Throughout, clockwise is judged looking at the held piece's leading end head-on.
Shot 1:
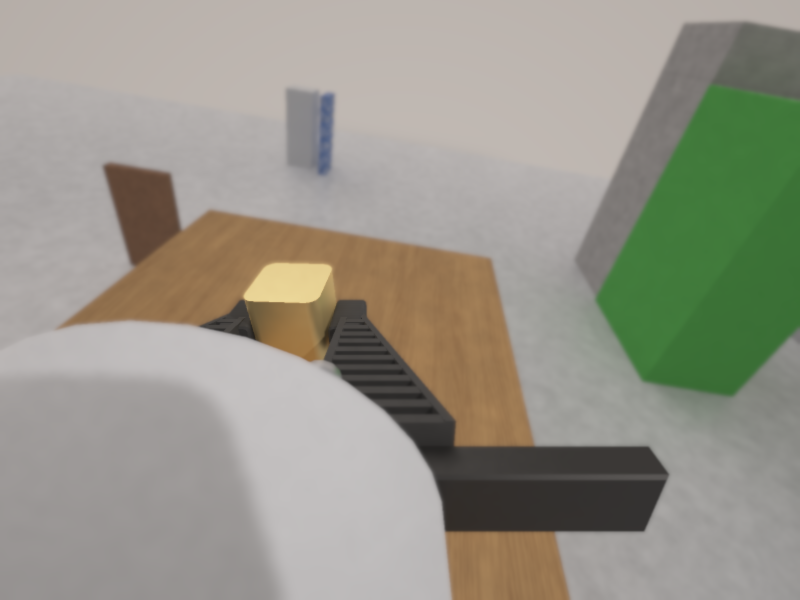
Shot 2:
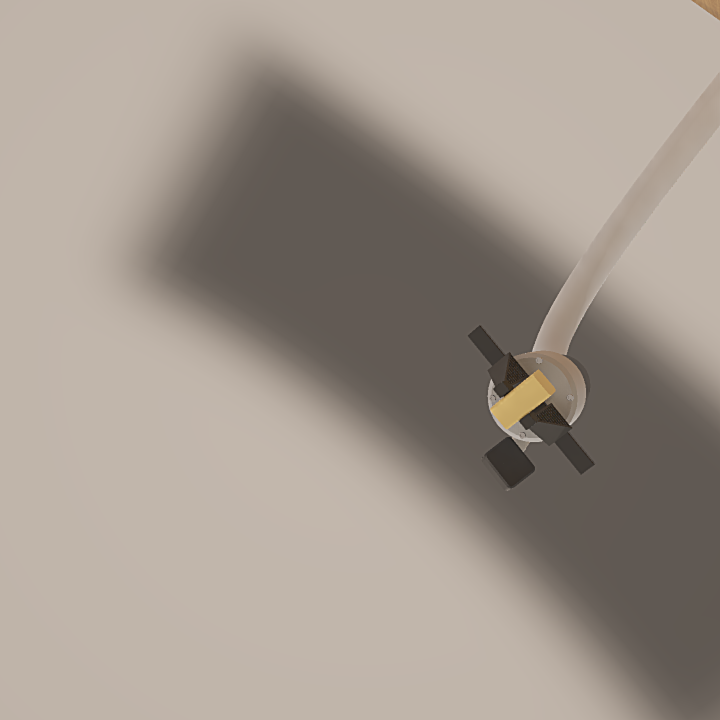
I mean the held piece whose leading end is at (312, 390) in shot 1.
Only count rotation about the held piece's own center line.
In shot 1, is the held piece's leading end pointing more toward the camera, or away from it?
Away
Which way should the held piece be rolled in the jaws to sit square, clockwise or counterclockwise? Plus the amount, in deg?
5° clockwise
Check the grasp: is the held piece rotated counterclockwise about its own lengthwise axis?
Yes
